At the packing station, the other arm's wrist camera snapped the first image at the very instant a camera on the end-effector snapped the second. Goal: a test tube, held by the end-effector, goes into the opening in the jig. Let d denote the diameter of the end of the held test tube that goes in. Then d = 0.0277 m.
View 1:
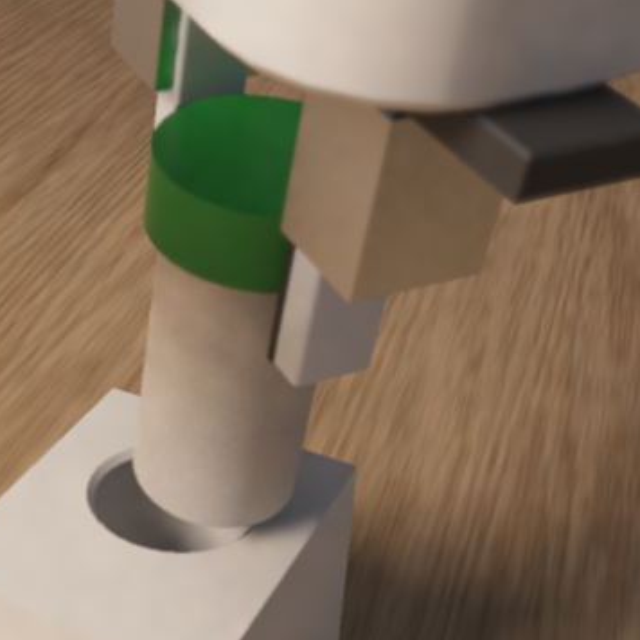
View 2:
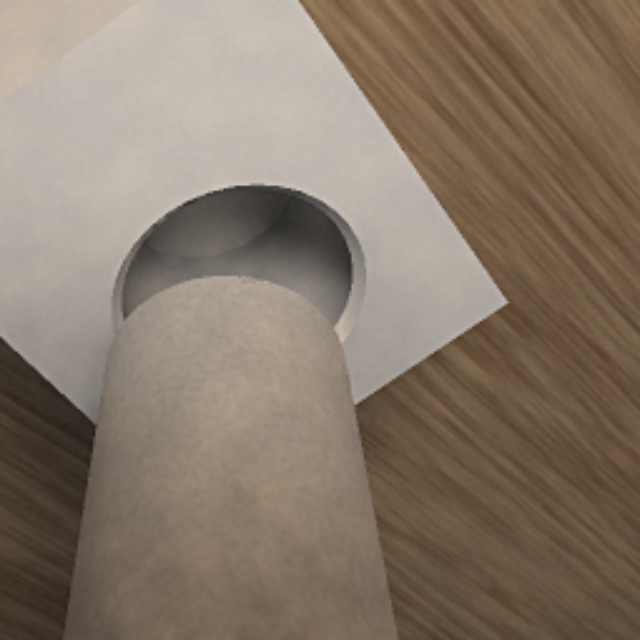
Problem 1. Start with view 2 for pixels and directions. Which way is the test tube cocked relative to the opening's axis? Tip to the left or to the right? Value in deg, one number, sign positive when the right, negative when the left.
9
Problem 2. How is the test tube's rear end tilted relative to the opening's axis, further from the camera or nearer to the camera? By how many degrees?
3° nearer
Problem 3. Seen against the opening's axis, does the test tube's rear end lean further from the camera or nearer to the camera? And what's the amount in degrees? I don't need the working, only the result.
3° nearer
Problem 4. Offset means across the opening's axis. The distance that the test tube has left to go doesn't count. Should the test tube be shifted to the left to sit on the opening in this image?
No
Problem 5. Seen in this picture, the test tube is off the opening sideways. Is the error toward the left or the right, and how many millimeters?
Toward the left, 4.1 mm
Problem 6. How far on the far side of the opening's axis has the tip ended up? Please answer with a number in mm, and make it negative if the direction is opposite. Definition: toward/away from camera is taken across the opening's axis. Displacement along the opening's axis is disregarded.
5.0
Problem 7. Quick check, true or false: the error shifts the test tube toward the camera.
False
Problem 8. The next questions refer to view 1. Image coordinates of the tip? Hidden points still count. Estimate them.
(212, 470)
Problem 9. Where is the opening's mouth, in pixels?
(174, 494)
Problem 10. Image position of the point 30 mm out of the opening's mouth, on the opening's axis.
(179, 348)
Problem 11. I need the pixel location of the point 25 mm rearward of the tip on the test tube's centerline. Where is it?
(231, 361)
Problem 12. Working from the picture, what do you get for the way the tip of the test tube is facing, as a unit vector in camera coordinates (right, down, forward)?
[-0.01, 0.80, 0.59]
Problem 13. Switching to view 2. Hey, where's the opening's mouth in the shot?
(241, 298)
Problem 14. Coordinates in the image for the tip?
(226, 370)
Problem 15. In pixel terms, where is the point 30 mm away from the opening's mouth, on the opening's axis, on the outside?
(307, 505)
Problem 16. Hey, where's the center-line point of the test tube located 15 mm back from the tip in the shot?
(227, 473)
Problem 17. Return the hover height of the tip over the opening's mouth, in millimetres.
5.3
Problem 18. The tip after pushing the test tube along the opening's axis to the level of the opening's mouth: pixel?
(218, 339)
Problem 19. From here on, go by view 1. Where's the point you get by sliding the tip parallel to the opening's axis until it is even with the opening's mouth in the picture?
(211, 495)
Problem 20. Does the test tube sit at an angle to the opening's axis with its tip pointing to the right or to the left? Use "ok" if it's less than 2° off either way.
Left
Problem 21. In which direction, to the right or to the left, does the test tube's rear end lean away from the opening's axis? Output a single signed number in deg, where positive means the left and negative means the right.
-5
